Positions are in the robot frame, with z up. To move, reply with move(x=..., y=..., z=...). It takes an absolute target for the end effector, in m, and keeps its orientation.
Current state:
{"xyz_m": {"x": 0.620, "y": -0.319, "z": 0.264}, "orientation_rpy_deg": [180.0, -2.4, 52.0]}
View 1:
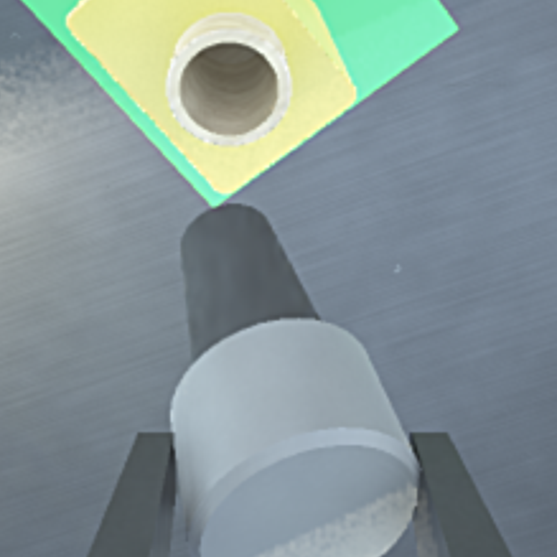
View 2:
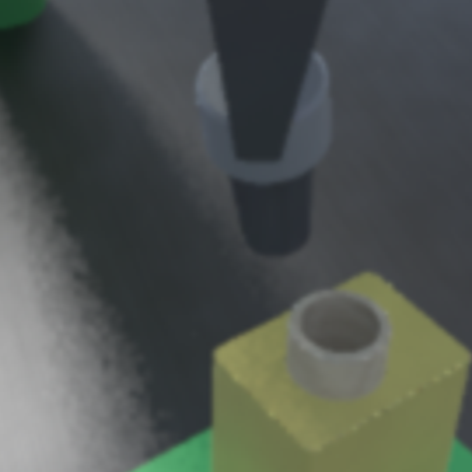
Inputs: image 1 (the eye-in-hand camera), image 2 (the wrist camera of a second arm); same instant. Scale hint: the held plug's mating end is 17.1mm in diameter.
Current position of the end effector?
{"x": 0.620, "y": -0.319, "z": 0.264}

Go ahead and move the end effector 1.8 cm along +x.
move(x=0.638, y=-0.319, z=0.264)

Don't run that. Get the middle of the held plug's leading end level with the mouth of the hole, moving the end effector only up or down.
move(x=0.620, y=-0.319, z=0.238)
